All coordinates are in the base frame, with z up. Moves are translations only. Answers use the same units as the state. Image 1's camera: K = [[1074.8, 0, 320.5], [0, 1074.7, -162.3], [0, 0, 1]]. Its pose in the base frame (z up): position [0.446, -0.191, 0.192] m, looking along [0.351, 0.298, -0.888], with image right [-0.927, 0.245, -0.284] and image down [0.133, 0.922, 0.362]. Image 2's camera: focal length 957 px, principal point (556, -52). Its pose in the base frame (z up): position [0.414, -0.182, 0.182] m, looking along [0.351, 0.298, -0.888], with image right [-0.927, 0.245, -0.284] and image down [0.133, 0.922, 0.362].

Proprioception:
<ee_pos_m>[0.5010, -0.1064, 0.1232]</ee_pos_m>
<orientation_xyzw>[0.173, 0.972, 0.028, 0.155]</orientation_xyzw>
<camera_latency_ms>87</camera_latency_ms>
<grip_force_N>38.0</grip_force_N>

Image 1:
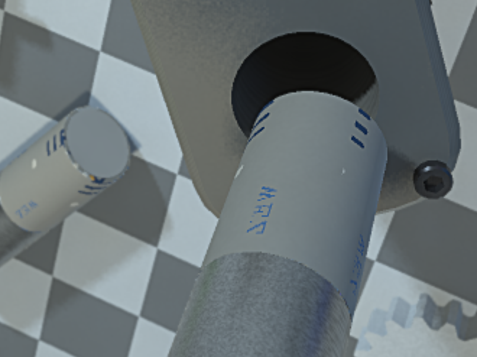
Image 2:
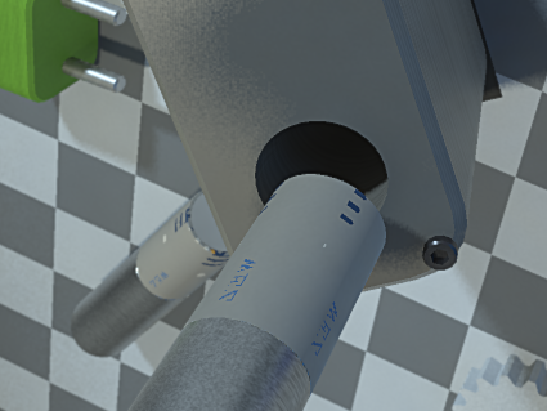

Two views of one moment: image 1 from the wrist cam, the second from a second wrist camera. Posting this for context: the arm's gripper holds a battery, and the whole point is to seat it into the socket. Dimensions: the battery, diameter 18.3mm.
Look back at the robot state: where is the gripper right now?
[0.5010, -0.1064, 0.1232]
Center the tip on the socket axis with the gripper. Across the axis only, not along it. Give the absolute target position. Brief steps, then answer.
Now at [0.5010, -0.1064, 0.1232]
Move by [0.0010, -0.0040, 0.0003]
x: 0.5010 + 0.0010 = 0.5020
y: -0.1064 - 0.0040 = -0.1104
z: 0.1232 + 0.0003 = 0.1235
=> [0.5020, -0.1104, 0.1235]
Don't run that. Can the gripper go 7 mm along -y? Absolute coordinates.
[0.5010, -0.1134, 0.1232]
